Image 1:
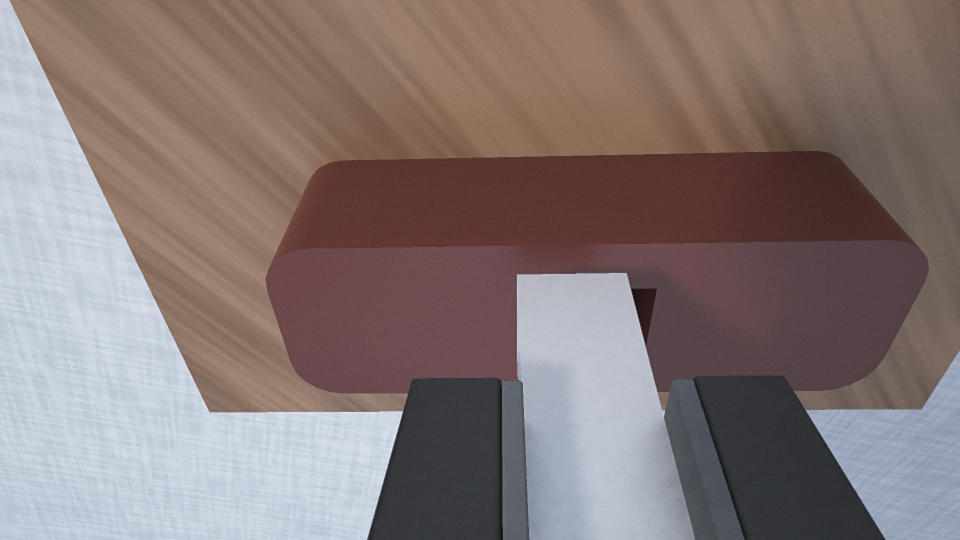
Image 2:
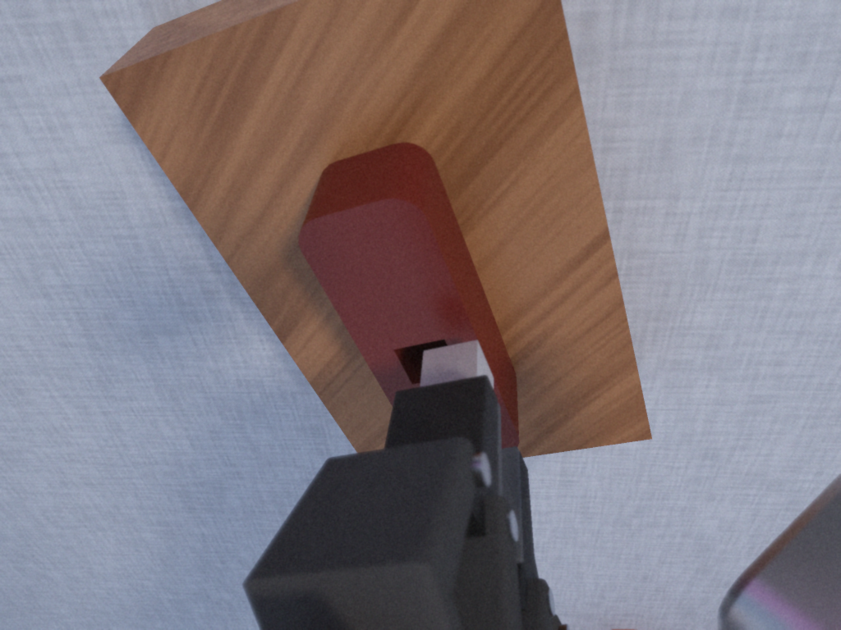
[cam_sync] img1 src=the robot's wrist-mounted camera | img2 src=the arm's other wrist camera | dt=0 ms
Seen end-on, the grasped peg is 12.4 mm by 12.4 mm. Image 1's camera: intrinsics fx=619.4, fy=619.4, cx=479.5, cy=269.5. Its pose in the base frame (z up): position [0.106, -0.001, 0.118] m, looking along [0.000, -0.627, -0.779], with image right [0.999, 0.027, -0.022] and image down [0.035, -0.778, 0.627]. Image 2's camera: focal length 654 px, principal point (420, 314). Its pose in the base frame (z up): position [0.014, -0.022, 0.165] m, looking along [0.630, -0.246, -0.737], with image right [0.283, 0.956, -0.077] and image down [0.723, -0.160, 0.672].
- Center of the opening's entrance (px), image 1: (603, 324)
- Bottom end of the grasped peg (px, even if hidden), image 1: (567, 308)
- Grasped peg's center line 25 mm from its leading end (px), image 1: (592, 497)
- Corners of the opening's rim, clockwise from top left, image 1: (559, 289), (657, 288), (644, 355), (555, 356)
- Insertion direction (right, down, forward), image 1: [0.02, -0.63, 0.78]
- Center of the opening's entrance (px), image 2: (427, 362)
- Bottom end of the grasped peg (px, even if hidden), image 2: (459, 361)
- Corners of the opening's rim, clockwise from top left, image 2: (393, 349), (444, 339), (461, 375), (412, 384)
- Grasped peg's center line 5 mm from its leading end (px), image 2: (458, 377)
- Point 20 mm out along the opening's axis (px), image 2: (421, 427)
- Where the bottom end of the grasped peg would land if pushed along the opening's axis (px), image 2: (460, 336)
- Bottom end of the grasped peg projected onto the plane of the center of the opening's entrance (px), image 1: (562, 267)
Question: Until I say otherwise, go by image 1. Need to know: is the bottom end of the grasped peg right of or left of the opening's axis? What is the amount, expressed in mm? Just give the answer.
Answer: Left, 4 mm
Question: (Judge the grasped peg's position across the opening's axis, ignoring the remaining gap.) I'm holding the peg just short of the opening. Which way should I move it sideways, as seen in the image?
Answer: Right.
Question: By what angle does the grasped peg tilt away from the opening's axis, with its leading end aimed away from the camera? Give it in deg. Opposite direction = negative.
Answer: 0
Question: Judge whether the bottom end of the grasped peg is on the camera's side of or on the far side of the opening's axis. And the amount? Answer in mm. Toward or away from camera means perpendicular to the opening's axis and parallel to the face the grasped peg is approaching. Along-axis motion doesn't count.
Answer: Camera's side, 11 mm
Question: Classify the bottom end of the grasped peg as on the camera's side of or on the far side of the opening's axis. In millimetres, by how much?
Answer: Camera's side, 11 mm
